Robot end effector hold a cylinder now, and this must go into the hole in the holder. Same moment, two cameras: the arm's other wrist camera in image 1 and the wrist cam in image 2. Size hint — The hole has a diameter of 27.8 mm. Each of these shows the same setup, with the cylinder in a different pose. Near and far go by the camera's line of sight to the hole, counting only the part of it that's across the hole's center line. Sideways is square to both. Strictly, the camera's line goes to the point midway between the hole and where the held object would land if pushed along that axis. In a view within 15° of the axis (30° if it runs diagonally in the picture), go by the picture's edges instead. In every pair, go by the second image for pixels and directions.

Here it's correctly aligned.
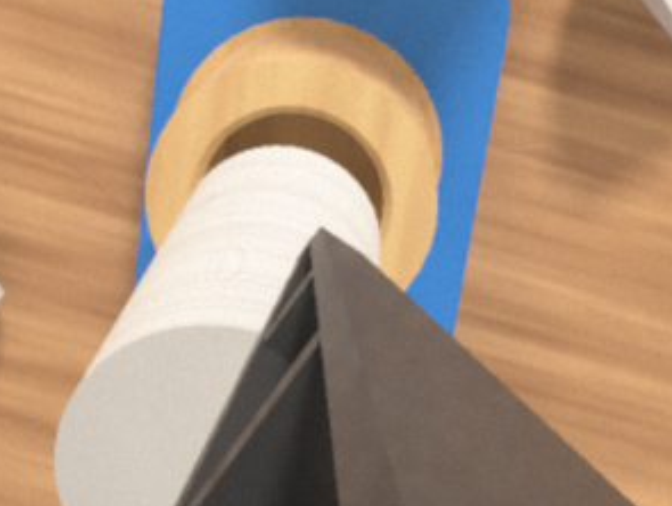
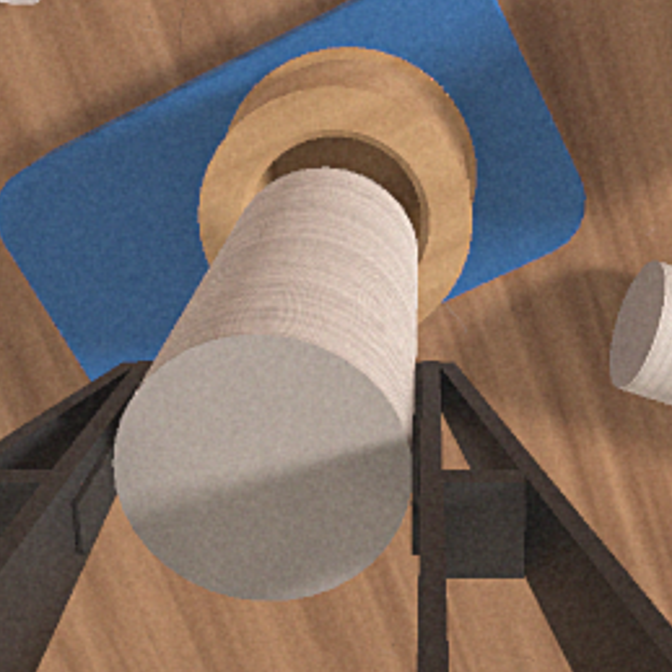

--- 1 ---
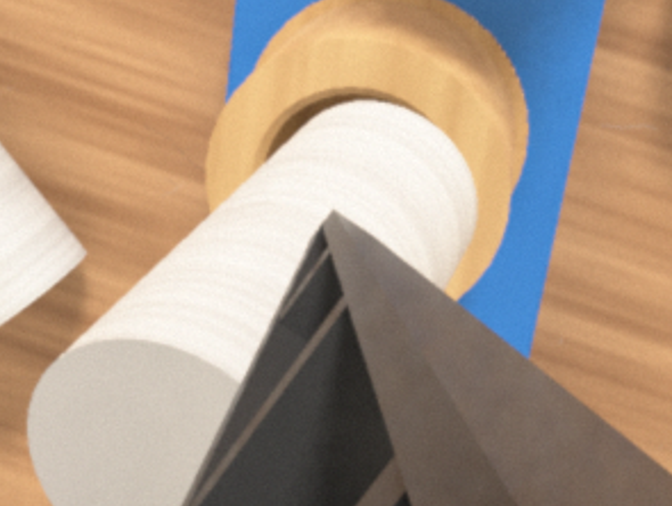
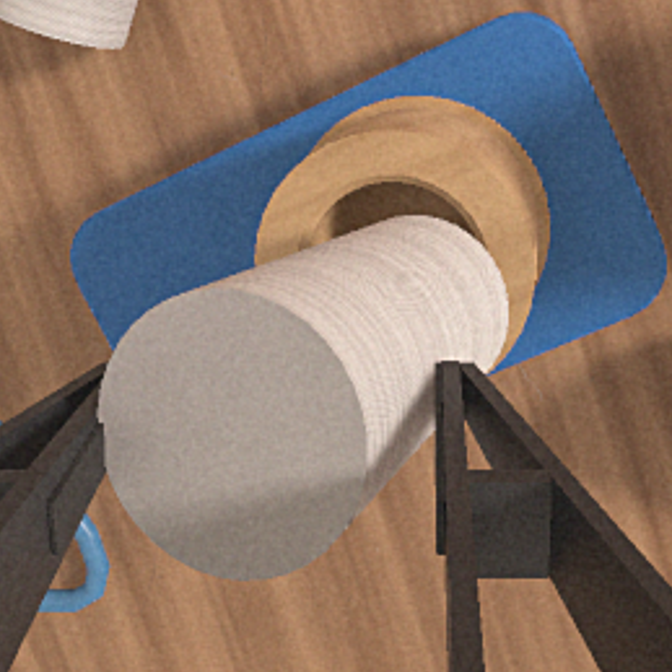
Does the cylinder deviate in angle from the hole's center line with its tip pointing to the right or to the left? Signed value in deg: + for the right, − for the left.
11

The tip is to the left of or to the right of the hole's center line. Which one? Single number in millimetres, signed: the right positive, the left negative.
6
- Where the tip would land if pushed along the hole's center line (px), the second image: (427, 285)
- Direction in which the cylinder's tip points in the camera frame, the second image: [0.28, -0.08, 0.96]
